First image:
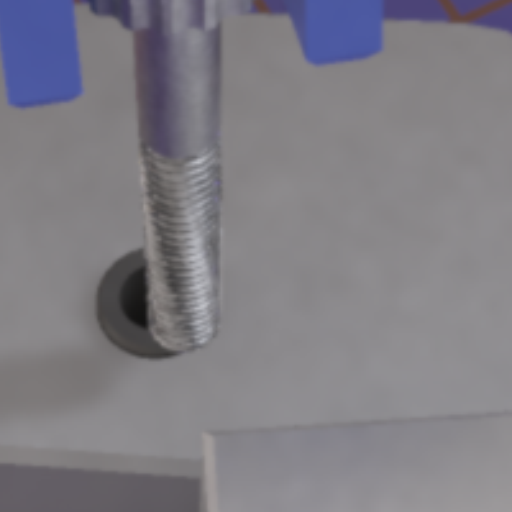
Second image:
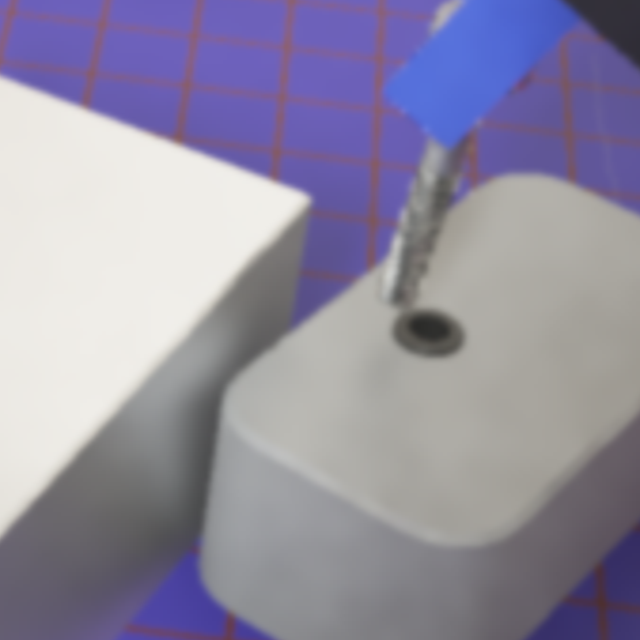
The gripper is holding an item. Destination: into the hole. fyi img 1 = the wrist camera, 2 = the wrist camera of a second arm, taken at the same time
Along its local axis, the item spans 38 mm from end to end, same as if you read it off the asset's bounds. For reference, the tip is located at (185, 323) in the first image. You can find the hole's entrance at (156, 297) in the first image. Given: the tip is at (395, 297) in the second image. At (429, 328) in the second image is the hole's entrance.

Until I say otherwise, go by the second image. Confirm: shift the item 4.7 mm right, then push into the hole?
Not yet. Swing the item's top 6° left, pivoting on its tip. Then make that move, and slide it straight in.
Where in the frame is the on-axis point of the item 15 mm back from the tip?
(430, 198)
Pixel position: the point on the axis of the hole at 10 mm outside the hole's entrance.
(444, 261)
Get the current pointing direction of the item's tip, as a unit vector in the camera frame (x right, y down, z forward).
[-0.17, 0.71, 0.68]
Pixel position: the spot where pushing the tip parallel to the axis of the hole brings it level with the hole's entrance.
(390, 322)
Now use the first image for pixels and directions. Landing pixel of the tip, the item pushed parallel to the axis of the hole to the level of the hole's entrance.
(184, 350)
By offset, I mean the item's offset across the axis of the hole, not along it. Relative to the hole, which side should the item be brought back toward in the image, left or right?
Left
